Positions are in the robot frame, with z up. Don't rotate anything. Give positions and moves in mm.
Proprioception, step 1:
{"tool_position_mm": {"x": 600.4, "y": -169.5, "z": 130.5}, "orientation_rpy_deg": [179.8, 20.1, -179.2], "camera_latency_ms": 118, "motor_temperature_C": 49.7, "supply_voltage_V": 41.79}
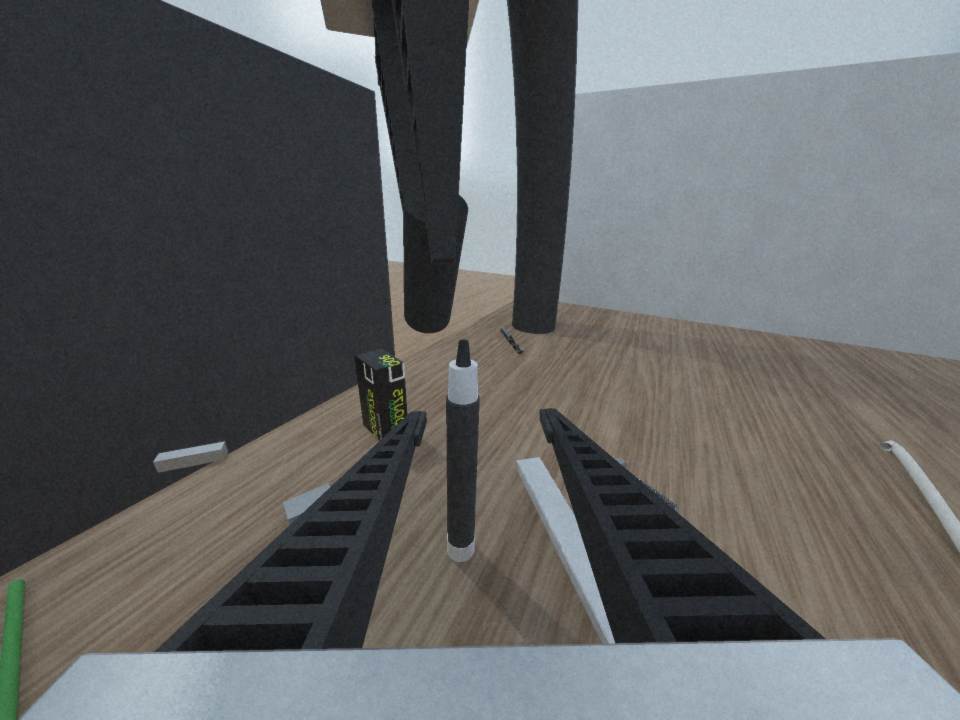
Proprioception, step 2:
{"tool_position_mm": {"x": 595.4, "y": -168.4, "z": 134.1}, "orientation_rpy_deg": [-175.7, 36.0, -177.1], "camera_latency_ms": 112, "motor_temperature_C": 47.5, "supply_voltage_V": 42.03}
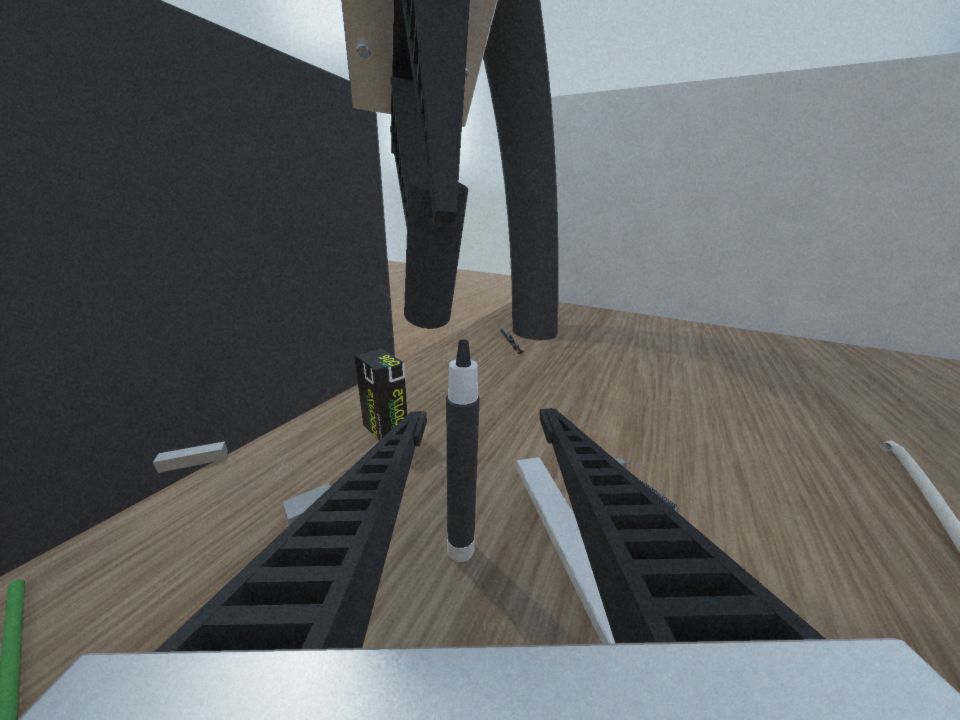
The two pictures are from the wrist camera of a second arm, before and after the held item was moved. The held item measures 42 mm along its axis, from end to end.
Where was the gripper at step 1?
{"x": 600.4, "y": -169.5, "z": 130.5}
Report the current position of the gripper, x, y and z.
{"x": 595.4, "y": -168.4, "z": 134.1}
